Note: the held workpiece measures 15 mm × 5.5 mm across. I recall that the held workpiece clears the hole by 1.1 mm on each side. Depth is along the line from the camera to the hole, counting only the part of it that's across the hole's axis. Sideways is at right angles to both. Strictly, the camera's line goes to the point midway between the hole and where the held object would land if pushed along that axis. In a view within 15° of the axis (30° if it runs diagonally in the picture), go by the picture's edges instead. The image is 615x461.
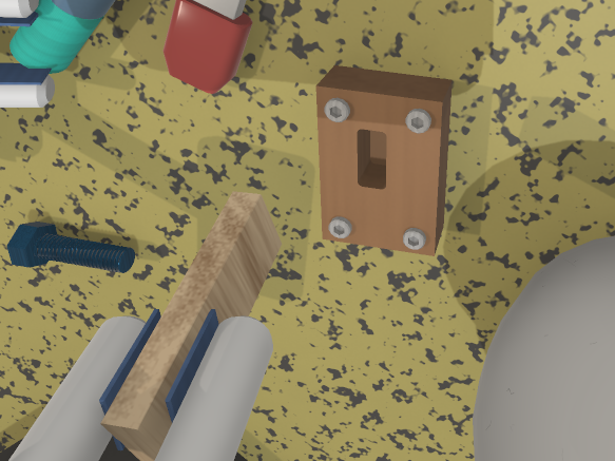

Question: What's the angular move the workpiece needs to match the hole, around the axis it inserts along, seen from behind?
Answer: 4 degrees clockwise
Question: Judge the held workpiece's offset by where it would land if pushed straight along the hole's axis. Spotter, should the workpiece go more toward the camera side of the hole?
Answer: No
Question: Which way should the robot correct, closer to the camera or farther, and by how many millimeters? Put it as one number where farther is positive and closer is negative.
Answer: +8.0 mm
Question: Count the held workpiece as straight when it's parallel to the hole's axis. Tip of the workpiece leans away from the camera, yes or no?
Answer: No
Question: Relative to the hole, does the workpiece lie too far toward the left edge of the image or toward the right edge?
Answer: It lies too far toward the left edge.
